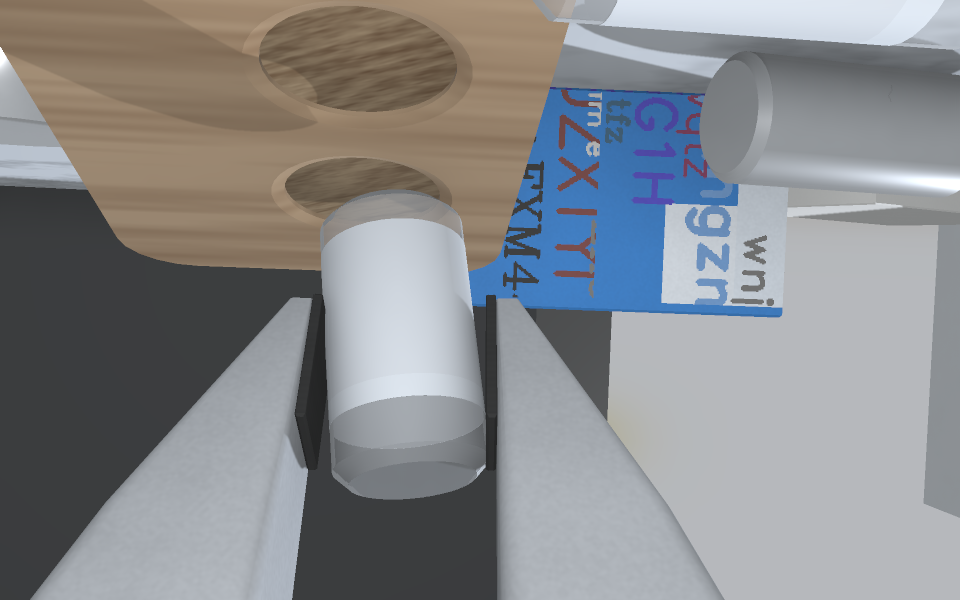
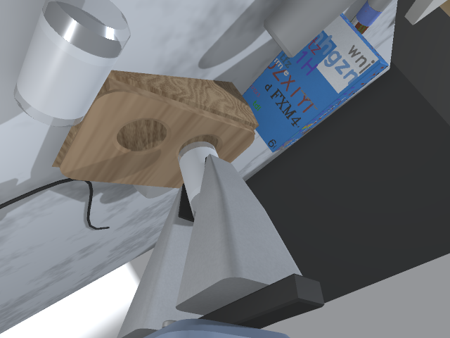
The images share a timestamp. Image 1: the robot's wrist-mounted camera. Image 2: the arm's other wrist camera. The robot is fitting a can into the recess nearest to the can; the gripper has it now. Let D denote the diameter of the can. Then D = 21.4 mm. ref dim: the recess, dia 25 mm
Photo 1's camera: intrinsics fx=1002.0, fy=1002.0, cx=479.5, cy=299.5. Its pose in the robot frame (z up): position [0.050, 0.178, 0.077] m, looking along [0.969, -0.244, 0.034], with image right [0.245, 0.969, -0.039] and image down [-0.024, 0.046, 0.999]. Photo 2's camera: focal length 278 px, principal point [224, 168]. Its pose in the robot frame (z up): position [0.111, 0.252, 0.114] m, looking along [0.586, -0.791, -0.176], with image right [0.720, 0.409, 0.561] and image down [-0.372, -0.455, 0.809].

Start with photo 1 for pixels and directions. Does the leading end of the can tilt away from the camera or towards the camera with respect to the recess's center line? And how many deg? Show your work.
If it were straight, the can would be seen about 66° from end-on
It's seen about 59° from end-on
Its back end leans 66 - 59 = 7° towards the camera, so its leading end points away from the camera
Answer: 7 degrees away
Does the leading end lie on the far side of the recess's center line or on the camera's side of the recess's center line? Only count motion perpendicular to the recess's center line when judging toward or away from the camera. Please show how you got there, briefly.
Photo 1: leading end at [390, 220], recess at [362, 198]
Photo 2: leading end at [196, 152], recess at [199, 149]
Let g be the gap along the axis, d the offset away from photo 1's camera, and s the offset to the right in photo 1
s ≈ 4.5 mm
In photo 1 it looks 3.0 mm out along the axis: 0.9 g + 0.43 d - 0.01 s = 3.0
In photo 2 it looks -2.4 mm across the axis (right is positive): 0.67 d + 0.75 s = -2.4
Solving: g = 7.5 mm, d = -8.6 mm
Answer: camera's side
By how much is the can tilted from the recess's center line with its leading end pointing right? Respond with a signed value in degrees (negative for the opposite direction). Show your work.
Leading end at [390, 220]
30 mm back along its center line: [406, 406]
If it were straight, that would be at [383, 414]
The difference has a component of 22.1 px right
At about 7.17 px/mm, that's 22.1 / 7.17 = 3.1 mm
Its back end leans asin(3.1 / 30) = 6° that way, so its leading end points left
Answer: -6
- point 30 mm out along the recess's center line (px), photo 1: [354, 377]
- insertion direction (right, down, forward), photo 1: [0.00, -0.94, 0.34]
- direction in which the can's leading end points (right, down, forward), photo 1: [-0.11, -0.89, 0.43]
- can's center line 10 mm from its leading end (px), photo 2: [200, 166]
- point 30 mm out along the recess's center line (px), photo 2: [214, 192]
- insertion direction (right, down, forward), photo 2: [-0.32, -0.83, 0.47]
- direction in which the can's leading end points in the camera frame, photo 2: [-0.30, -0.74, 0.60]
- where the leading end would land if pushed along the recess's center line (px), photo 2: [192, 142]
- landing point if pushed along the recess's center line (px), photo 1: [392, 175]
